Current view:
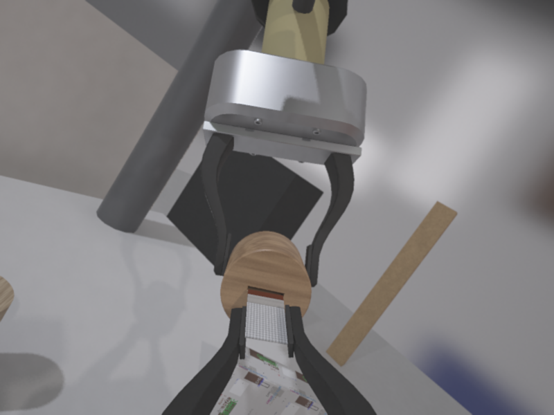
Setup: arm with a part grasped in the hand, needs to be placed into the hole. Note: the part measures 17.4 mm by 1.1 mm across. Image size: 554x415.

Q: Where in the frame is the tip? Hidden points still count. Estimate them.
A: (265, 293)
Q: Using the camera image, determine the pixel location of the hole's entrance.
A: (265, 291)
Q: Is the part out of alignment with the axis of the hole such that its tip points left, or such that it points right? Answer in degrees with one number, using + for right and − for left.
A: 0
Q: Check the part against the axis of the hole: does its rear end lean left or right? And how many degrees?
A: 0°
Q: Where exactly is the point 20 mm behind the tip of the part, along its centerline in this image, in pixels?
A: (266, 320)
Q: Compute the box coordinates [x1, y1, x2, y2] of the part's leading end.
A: [247, 289, 283, 297]
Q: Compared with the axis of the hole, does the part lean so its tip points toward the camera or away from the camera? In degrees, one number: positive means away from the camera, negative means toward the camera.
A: -11
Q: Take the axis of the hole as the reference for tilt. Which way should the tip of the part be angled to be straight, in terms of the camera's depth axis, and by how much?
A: Away from the camera, 11°
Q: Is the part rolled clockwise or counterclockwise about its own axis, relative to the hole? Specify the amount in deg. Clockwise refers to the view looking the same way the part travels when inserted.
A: 0°
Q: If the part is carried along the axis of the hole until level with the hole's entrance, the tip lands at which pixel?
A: (265, 291)
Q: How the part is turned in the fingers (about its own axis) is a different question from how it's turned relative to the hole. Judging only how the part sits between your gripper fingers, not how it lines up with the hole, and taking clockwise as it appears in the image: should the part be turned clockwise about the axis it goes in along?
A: No
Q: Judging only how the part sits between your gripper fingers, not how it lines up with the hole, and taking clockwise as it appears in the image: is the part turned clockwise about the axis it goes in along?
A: Yes
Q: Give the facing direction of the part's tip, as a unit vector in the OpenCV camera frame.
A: [-0.04, -0.34, 0.94]
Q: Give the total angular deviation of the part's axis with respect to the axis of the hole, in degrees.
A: 11
